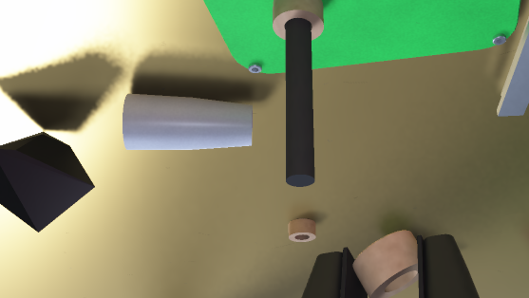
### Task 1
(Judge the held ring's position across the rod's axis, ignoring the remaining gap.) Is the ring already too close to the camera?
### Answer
Yes
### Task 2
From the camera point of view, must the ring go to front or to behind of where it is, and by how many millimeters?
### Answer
To behind, 17 mm
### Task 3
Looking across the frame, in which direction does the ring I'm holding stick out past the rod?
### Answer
To the right.
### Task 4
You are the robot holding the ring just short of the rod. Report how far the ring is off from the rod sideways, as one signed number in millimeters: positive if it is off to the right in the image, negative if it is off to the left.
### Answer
+17 mm
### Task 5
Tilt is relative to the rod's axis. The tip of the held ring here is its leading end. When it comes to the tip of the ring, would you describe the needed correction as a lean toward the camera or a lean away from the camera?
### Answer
Toward
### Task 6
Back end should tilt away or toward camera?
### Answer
away
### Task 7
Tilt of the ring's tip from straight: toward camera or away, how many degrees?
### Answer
Away, 2.2°
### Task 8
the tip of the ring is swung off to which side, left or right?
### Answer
left
